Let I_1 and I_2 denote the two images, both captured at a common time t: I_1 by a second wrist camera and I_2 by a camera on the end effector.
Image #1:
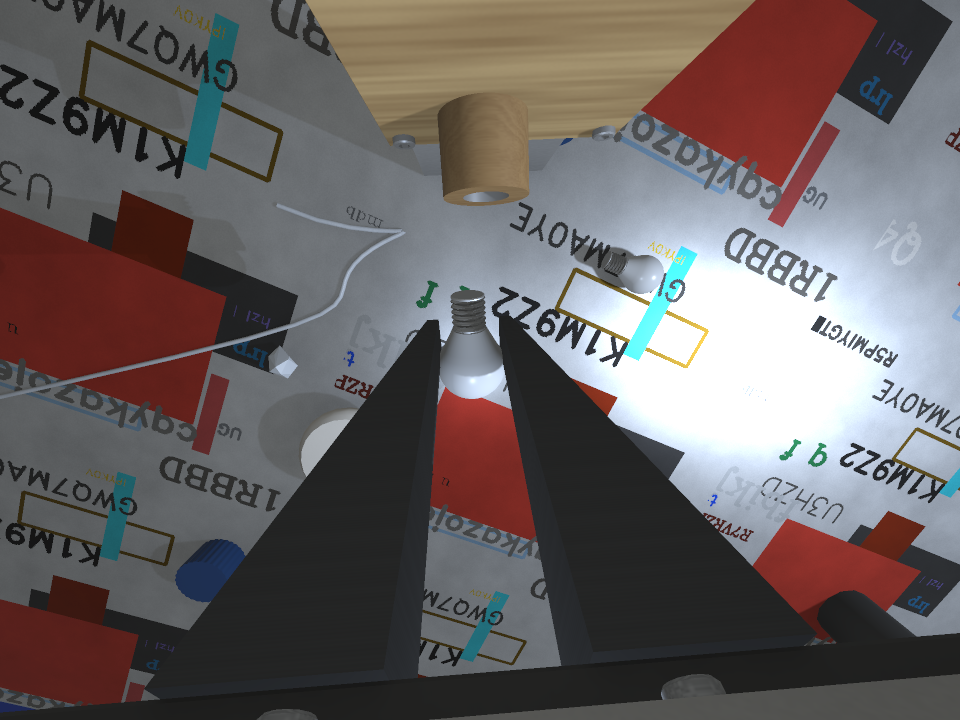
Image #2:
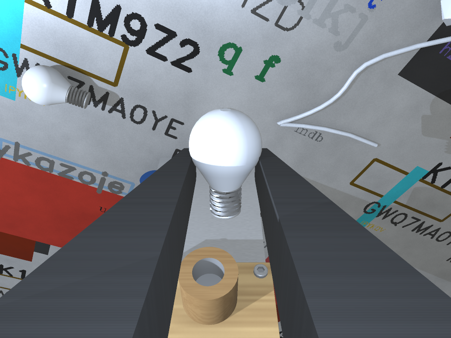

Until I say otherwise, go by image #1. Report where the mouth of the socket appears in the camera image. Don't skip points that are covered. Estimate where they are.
(486, 197)
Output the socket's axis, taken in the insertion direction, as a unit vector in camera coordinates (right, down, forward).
[-0.05, -0.97, -0.24]
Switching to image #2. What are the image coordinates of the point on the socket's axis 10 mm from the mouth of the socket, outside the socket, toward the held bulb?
(207, 257)
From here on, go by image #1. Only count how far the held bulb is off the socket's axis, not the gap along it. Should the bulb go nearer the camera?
Yes
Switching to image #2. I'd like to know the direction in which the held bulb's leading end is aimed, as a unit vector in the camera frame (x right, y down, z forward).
[0.00, 0.89, 0.45]
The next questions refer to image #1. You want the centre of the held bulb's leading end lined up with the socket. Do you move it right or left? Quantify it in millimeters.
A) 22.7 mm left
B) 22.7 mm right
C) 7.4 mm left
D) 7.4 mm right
D
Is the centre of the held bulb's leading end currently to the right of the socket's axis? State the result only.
no
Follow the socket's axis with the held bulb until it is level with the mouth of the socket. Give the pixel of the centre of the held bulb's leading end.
(462, 204)
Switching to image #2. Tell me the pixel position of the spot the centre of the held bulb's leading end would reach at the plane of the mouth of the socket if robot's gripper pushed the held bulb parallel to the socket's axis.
(225, 255)
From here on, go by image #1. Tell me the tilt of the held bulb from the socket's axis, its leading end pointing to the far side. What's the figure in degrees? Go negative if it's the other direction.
-13
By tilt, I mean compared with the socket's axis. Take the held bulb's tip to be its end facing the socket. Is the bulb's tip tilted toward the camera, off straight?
Yes.
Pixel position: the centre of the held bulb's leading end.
(467, 294)
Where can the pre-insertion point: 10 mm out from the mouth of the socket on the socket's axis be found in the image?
(487, 233)
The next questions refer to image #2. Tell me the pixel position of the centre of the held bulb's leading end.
(225, 210)
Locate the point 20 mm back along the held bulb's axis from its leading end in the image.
(225, 163)
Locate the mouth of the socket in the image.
(208, 271)
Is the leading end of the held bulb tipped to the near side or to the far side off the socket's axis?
near side
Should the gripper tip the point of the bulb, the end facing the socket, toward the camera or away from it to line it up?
Away from it
